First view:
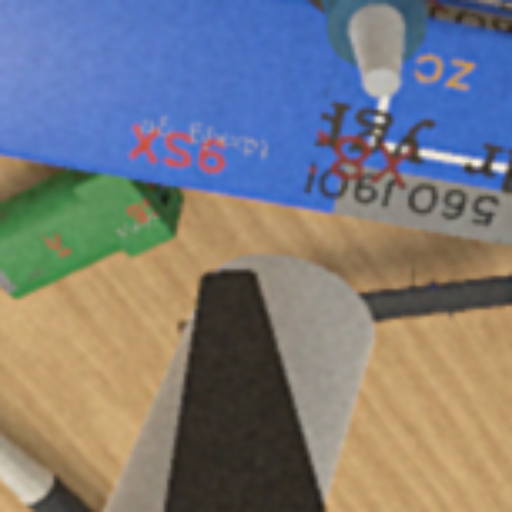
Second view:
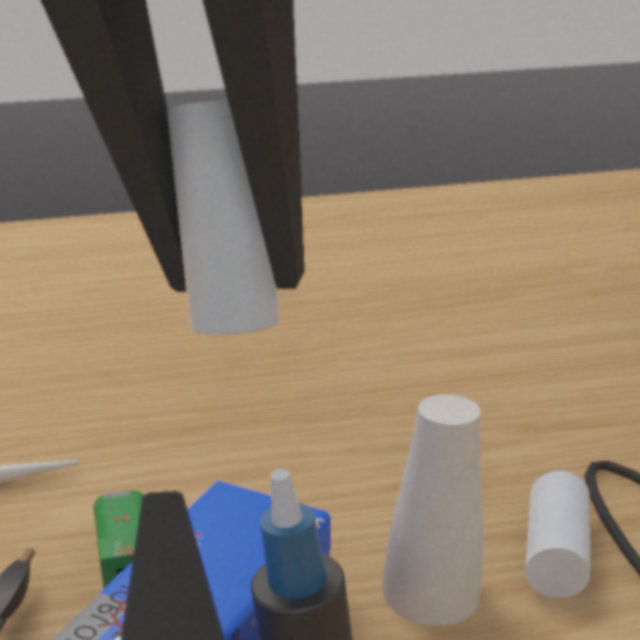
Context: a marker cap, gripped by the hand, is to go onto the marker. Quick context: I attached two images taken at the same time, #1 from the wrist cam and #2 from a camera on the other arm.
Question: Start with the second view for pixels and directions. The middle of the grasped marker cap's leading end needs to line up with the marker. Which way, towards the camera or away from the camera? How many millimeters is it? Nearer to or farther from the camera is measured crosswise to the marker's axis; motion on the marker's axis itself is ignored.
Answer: 12.9 mm towards
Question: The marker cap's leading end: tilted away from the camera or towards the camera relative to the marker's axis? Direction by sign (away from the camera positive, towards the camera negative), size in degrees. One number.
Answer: -14.4
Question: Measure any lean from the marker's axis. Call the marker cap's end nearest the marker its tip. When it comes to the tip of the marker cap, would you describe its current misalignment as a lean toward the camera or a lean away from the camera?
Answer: Toward
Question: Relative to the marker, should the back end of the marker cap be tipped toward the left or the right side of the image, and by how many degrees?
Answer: Toward the left side, 4.6 degrees
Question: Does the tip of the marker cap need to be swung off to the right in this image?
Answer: Yes.
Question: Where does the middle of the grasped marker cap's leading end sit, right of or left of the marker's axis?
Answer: left
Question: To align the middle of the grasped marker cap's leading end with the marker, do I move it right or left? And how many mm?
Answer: 3.8 mm right
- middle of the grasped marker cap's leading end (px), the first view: (288, 318)
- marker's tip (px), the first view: (381, 83)
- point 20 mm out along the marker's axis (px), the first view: (392, 199)
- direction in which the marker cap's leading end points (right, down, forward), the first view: [0.22, -0.69, 0.70]
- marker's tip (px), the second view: (279, 474)
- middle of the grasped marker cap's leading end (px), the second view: (235, 325)
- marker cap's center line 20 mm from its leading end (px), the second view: (225, 221)
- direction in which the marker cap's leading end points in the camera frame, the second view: [0.08, 0.94, 0.34]
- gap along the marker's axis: 28.1 mm
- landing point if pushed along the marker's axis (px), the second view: (256, 444)
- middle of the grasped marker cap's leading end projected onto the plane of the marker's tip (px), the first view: (287, 145)
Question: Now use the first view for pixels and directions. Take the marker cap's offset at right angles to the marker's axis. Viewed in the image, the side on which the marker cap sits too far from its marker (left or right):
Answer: Left
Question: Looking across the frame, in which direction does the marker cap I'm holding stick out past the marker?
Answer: To the left.
